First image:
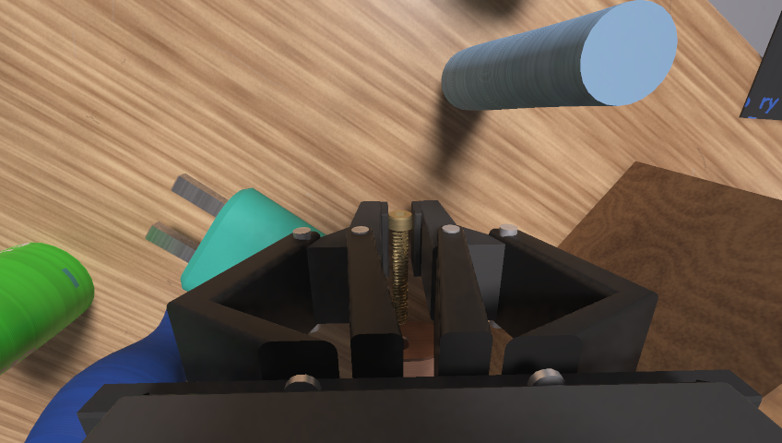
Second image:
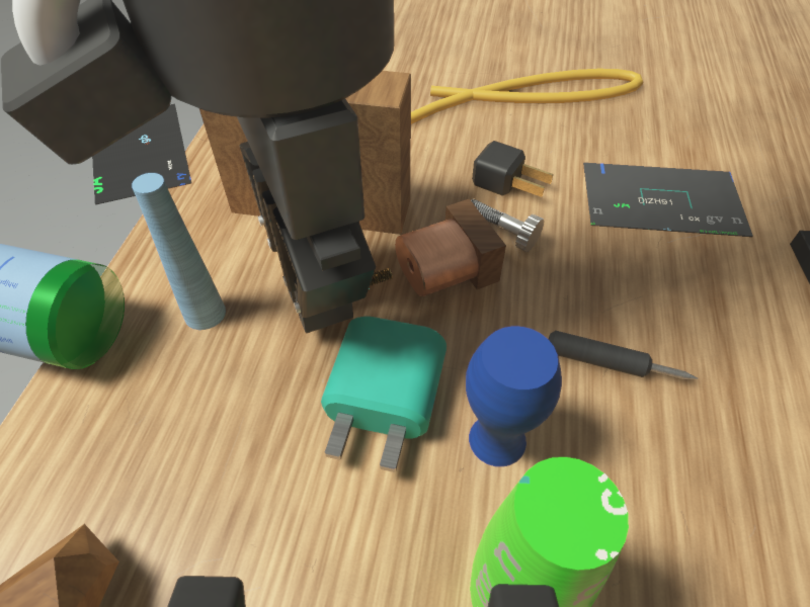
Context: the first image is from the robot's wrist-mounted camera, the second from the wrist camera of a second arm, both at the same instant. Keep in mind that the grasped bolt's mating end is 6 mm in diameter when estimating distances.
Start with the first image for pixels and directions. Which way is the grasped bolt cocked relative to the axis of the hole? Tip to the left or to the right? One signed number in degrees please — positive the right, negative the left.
-1.3
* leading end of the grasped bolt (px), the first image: (400, 320)
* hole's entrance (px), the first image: (400, 342)
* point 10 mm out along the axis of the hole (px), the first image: (399, 322)
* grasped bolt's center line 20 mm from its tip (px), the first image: (400, 275)
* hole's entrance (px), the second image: (410, 265)
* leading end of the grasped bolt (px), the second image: (390, 273)
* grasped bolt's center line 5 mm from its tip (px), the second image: (380, 276)
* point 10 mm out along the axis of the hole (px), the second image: (391, 272)
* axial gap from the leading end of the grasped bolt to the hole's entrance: 10.6 mm
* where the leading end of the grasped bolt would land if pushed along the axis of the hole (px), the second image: (410, 266)
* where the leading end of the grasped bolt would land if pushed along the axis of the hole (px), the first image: (400, 341)
